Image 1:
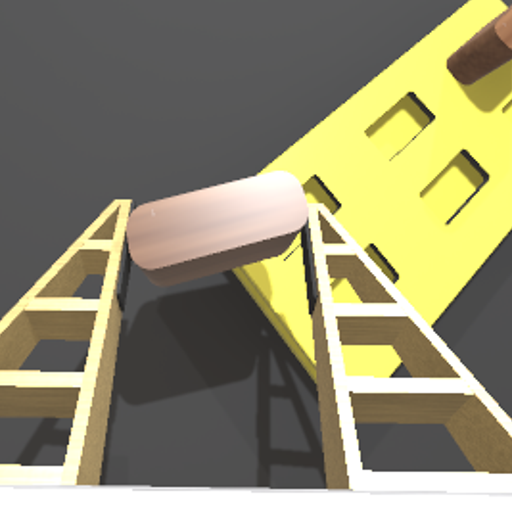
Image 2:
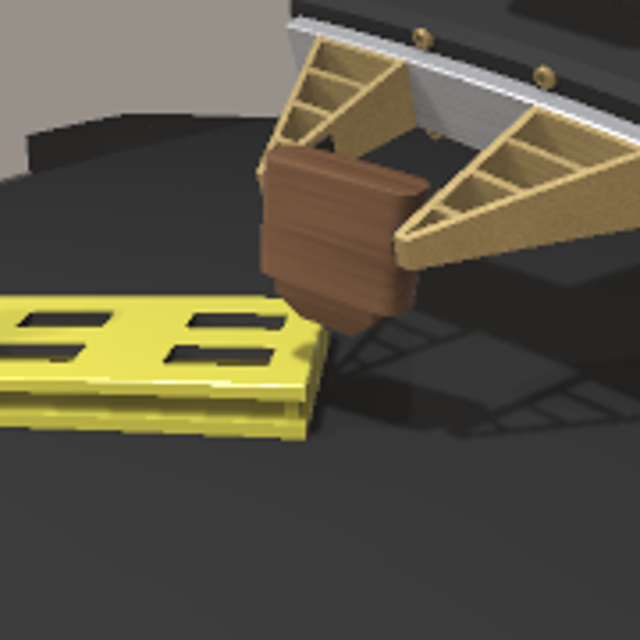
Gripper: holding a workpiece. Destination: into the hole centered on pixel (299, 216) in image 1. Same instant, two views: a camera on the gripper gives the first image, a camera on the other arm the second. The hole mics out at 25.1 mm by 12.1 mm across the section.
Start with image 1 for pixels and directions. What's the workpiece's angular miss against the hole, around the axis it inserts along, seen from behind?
25 degrees clockwise
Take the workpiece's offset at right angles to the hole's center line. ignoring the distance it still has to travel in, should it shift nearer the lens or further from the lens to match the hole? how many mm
further from the lens, 28.3 mm
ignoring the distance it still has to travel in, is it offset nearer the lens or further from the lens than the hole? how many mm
nearer the lens, 28.3 mm
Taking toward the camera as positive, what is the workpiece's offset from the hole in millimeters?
28.3 mm
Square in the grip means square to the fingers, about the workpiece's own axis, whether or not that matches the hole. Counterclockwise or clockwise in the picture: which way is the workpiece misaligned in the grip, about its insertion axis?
counterclockwise
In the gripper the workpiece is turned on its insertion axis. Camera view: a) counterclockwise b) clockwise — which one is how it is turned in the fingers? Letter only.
a
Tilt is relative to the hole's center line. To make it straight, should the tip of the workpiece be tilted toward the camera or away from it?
The tip should be tilted 8° toward the camera.
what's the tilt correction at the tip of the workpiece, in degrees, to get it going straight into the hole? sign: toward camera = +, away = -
+8°
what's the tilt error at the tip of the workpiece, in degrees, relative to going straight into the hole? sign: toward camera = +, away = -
-8°
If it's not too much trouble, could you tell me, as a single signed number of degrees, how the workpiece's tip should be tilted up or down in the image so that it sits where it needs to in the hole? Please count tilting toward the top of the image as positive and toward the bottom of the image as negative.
+8°
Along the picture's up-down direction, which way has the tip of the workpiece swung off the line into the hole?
Downward
